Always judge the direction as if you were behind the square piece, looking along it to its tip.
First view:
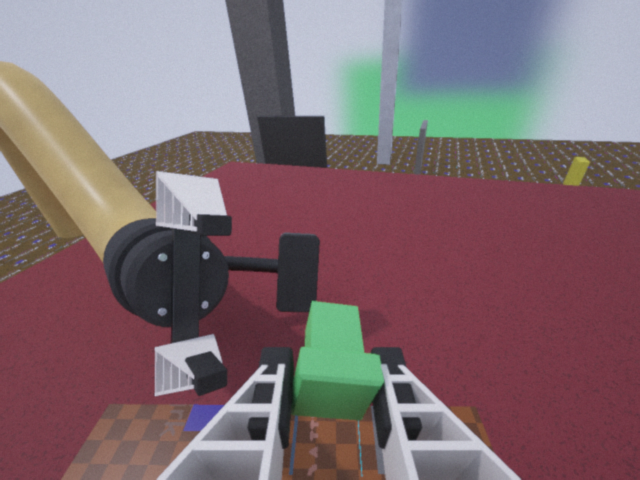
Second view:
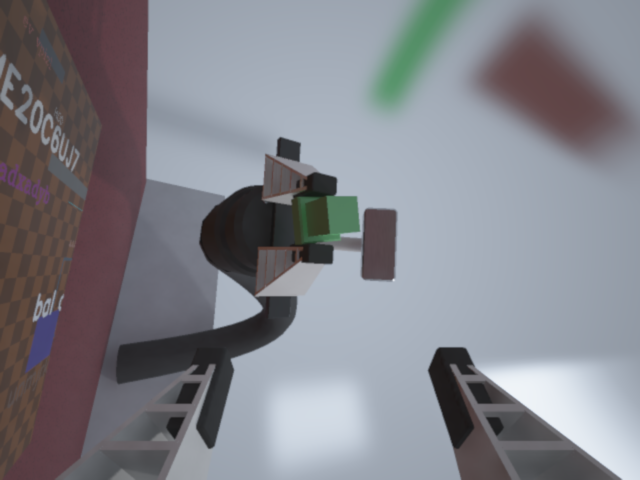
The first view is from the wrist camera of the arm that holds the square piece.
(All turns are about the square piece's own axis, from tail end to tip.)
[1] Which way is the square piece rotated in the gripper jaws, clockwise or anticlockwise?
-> clockwise
